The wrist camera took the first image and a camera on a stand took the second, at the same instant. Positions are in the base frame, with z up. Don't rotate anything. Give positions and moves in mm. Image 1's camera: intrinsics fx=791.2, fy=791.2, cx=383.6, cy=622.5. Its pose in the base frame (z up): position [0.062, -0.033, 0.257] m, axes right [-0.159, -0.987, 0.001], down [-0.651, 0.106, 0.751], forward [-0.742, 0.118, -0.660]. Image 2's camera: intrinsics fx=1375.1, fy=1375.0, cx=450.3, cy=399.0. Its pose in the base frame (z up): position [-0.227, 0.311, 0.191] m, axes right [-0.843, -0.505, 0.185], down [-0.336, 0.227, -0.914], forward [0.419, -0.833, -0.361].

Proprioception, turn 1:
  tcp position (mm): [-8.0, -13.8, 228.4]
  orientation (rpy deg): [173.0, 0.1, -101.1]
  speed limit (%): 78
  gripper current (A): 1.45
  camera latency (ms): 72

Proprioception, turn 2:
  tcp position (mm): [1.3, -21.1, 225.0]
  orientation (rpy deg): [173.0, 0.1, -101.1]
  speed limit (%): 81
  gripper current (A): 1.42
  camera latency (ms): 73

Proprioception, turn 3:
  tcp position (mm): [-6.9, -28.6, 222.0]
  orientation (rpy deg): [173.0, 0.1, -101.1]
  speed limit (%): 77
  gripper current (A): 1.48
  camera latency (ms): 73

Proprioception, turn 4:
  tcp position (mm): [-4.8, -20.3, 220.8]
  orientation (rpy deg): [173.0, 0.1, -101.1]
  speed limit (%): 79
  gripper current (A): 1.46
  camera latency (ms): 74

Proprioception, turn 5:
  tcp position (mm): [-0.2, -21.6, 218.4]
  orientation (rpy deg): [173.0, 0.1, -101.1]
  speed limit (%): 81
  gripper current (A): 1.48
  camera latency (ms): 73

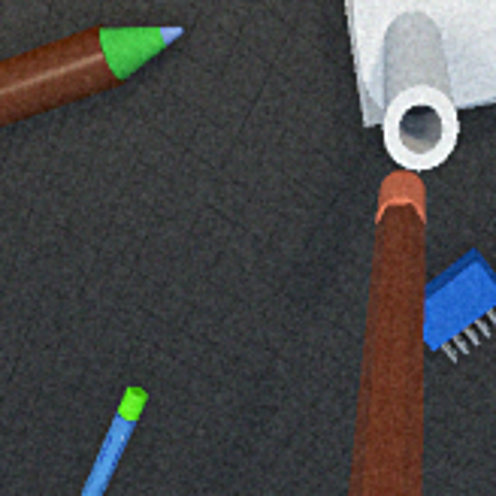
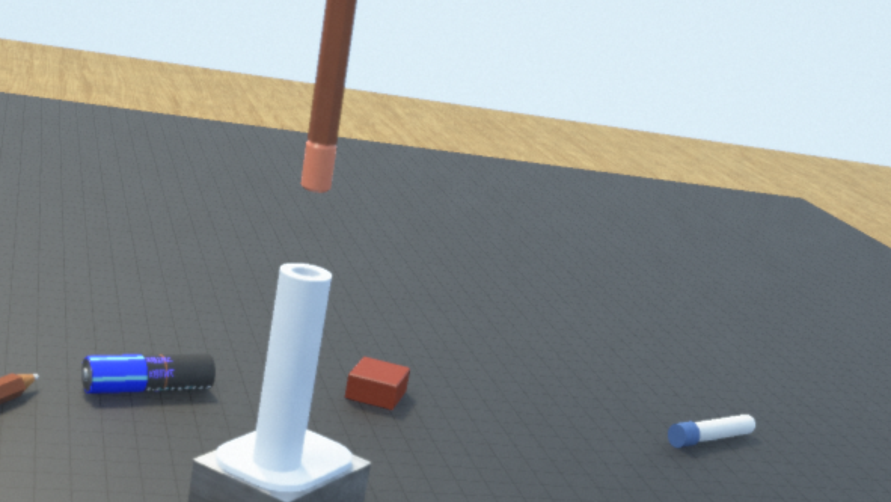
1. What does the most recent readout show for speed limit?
81%
